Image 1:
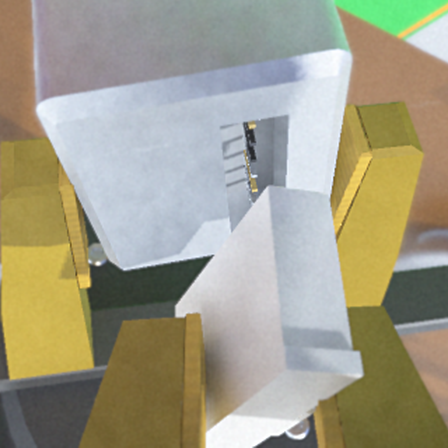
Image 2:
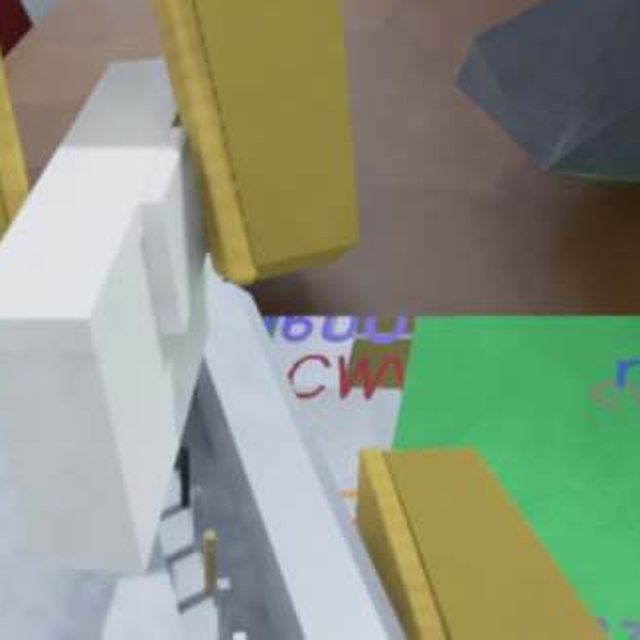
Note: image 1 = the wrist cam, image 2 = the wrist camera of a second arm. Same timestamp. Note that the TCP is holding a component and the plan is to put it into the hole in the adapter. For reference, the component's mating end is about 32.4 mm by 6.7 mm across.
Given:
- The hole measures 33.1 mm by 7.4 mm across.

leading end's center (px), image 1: (242, 254)
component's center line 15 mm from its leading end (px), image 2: (111, 207)
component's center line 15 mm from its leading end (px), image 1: (252, 388)
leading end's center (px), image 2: (147, 391)
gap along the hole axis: 8.3 mm
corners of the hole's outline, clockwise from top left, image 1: (219, 126), (289, 114), (284, 232), (232, 241)

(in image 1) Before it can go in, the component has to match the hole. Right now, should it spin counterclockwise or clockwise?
counterclockwise

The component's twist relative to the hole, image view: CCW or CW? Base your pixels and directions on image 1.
CW
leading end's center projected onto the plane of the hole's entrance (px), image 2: (151, 478)

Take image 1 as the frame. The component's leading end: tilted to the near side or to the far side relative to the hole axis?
far side

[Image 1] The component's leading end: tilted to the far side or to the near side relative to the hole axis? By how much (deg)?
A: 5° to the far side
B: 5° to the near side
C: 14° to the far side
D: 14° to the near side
A
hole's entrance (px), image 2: (195, 475)
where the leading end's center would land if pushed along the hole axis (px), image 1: (230, 190)
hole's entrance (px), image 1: (256, 187)

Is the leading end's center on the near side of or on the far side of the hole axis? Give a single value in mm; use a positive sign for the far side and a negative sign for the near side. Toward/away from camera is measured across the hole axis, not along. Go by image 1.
-0.6

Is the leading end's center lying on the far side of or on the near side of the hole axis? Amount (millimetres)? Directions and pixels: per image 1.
near side, 0.6 mm

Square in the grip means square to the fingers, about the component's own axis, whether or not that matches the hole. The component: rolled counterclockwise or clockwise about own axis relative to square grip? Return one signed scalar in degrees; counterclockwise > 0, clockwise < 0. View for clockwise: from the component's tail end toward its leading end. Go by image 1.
-22

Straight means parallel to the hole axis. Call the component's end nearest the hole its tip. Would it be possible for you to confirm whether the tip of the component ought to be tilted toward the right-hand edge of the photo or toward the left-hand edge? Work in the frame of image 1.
It ought to be tilted toward the left-hand edge.

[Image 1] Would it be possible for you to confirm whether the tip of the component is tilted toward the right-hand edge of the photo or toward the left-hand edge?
It is tilted toward the right-hand edge.
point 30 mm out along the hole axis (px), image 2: (190, 115)

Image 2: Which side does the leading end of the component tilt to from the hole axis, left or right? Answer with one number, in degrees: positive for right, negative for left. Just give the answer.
7

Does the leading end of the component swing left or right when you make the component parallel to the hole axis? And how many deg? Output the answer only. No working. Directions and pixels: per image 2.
left, 7°

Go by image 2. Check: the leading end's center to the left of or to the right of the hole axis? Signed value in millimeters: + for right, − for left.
-3.3

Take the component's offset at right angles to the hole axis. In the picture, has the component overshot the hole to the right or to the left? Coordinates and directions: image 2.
It has overshot to the left.
